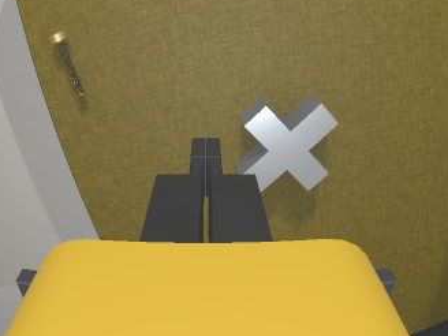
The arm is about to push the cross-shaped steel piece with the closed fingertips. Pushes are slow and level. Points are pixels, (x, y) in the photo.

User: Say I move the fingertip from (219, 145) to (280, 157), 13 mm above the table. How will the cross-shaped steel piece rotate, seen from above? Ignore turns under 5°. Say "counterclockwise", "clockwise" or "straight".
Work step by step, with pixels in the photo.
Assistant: In the photo, it goes mostly right.
The center of mass is at (284, 144).
The push's line passes below the center of mass.
Pushing right, below the center of mass, turns it counterclockwise.
Answer: counterclockwise
